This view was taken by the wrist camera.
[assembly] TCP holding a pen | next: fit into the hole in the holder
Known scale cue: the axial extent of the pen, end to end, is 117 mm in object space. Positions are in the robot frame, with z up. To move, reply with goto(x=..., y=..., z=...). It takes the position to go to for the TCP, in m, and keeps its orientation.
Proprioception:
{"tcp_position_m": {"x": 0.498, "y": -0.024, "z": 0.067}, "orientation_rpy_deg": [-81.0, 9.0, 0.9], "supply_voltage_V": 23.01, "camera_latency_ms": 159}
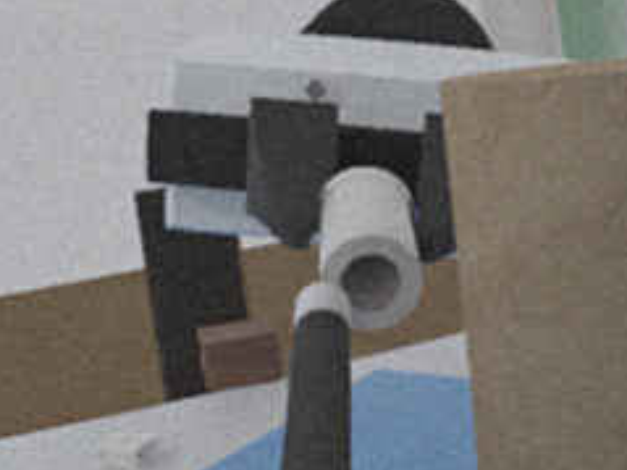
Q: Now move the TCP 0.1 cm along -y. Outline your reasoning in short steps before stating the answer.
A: Now at {"x": 0.498, "y": -0.024, "z": 0.067}
Move by {"x": 0.000, "y": -0.001, "z": 0.000}
x: 0.498 + 0.000 = 0.498
y: -0.024 - 0.001 = -0.025
z: 0.067 + 0.000 = 0.067
Answer: goto(x=0.498, y=-0.025, z=0.067)
